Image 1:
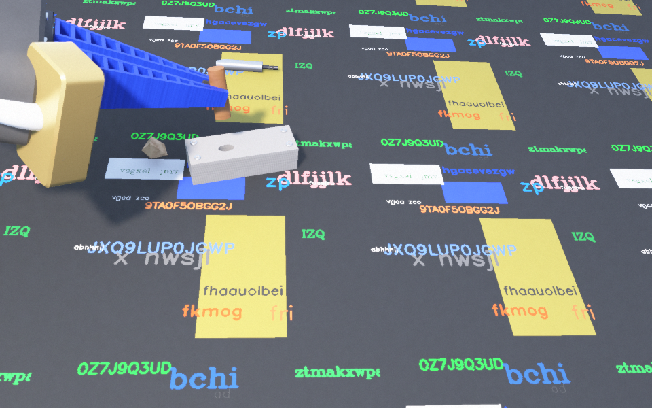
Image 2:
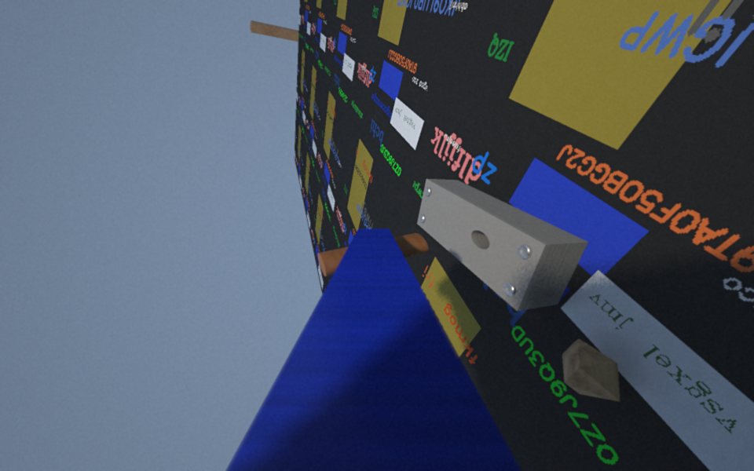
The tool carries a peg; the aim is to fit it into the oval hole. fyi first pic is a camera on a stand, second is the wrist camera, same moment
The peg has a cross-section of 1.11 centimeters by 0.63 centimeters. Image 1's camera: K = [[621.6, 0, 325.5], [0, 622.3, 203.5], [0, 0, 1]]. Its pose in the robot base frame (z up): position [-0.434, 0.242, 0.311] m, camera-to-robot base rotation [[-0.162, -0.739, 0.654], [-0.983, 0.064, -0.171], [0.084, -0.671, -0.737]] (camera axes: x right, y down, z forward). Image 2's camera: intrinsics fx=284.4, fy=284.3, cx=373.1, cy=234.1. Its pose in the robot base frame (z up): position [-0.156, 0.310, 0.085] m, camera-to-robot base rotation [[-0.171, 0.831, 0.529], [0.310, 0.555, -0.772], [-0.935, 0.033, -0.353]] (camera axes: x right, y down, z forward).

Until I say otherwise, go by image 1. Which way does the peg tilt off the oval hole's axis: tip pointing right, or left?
right
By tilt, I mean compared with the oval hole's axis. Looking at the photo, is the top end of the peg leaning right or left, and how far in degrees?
Left, 5°
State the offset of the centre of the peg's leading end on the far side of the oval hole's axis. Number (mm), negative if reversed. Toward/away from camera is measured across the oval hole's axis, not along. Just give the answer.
-0.8
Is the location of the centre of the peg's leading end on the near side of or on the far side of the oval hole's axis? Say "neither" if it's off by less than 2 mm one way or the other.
neither
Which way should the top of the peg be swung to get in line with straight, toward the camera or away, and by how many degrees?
Toward the camera, 7°
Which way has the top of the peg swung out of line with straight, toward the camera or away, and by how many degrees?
Away from the camera, 7°
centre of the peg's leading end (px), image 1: (223, 117)
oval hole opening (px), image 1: (226, 147)
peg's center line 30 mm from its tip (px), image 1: (217, 78)
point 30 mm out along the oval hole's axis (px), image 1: (224, 115)
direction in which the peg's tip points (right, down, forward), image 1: [0.02, 0.75, 0.66]
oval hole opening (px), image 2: (480, 239)
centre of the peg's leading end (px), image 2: (420, 242)
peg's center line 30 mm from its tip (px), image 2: (343, 259)
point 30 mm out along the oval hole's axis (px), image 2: (416, 242)
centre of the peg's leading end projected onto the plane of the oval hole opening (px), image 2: (482, 239)
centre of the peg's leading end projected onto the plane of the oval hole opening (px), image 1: (224, 148)
